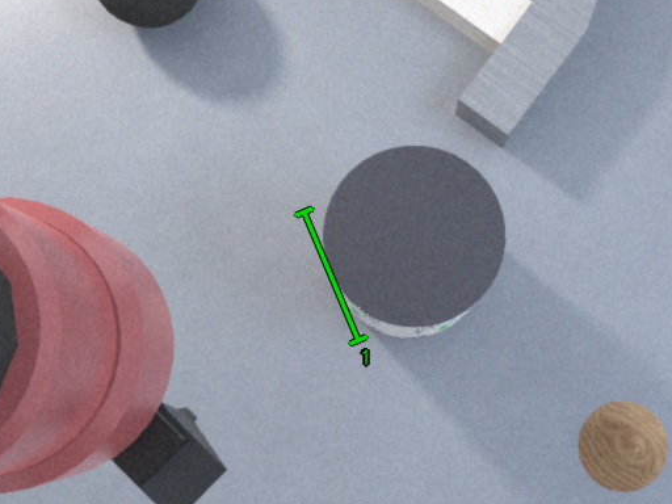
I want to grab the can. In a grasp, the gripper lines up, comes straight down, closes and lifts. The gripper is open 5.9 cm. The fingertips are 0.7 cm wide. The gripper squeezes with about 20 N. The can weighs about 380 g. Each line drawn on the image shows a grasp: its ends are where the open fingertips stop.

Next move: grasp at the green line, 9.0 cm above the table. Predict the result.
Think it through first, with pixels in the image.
Open fingertips: [304, 212] and [358, 340]
Way in: clear.
The fingers overlap it by 2.0 cm from their tips.
They meet a corner or a slope.
That's too steep for friction to hold.
Answer: It slips out as the fingers close.
